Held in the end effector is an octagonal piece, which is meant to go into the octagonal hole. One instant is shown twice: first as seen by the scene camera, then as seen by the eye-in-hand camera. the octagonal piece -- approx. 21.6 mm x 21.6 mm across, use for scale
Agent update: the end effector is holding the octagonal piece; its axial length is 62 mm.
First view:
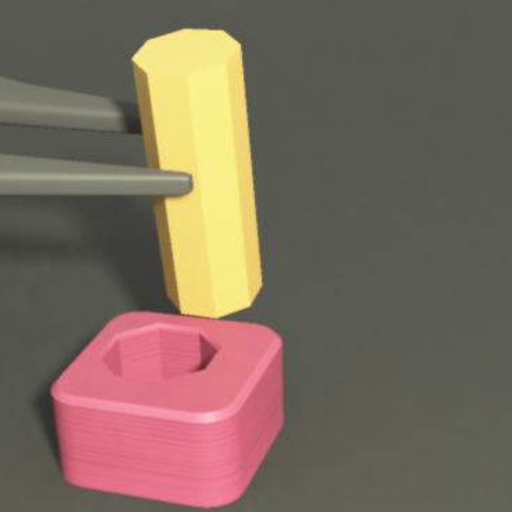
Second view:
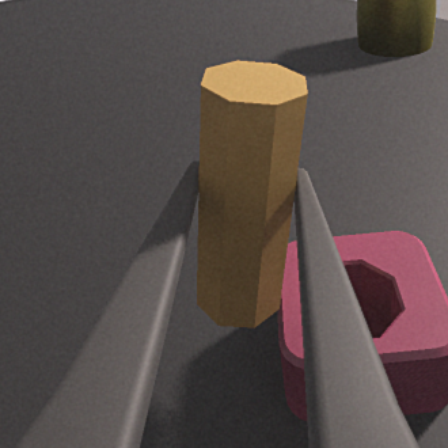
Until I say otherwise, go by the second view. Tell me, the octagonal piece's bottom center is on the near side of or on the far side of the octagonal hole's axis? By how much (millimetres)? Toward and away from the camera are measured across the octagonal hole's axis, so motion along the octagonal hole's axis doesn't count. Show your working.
The second view: bottom at (239,293), octagonal hole at (350,297)
The first view: bottom at (214,290), octagonal hole at (159,351)
Let g be the gap along the axis, d the offset away from the second view's camera, and s the offset to the right in the second view
s ≈ -29.5 mm
In the second view it looks 0.2 mm out along the axis: 0.66 g + 0.74 d + 0.12 s = 0.2
In the first view it looks 13.9 mm out along the axis: 0.88 g - 0.18 d - 0.43 s = 13.9
Solving: g = 2.0 mm, d = 3.2 mm
Final answer: far side, 3.2 mm
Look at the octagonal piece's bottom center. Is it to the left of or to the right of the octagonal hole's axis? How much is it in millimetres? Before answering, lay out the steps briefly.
Bottom at (239,293), octagonal hole at (350,297)
Gap along the axis ≈ 2.1 mm
Pushed straight in, it lands at (240,298)
Its miss has a component of 110.0 px left
Scale that way ≈ 3.73 px/mm
Offset = 110.0 / 3.73 = 29.5 mm
Final answer: left, 29.5 mm
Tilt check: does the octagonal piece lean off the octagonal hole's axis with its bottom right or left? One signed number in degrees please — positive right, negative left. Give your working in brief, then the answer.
Bottom at (239,293)
50 mm back along its center line: (251,131)
If it were straight, that would be at (211,132)
The difference has a component of 39.8 px right
At about 4.54 px/mm, that's 39.8 / 4.54 = 8.8 mm
Its top leans asin(8.8 / 50) = 10° that way, so its bottom points left
Final answer: -10
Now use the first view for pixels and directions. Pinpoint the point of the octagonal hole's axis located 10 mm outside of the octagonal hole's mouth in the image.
(156,311)
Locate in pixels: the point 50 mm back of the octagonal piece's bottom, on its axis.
(192,103)
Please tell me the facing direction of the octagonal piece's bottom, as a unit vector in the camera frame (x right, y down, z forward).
[0.14, 0.75, 0.65]
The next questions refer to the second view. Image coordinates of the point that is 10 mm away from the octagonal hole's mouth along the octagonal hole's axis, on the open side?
(350,269)
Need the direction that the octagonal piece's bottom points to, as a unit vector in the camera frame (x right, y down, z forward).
[-0.10, 0.88, 0.46]
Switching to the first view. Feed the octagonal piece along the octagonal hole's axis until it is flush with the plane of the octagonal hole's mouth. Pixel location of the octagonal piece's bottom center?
(214,297)
